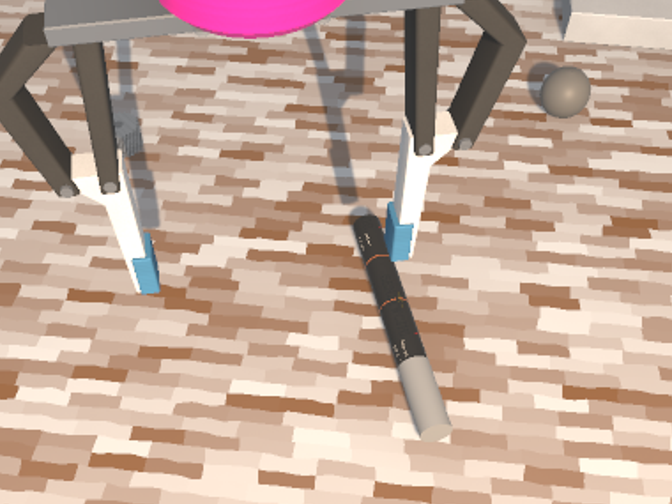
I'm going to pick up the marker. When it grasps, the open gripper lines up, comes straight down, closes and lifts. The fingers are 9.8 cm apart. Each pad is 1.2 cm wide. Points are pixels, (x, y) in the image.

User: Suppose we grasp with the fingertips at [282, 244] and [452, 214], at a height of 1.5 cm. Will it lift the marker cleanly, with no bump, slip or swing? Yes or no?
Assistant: No
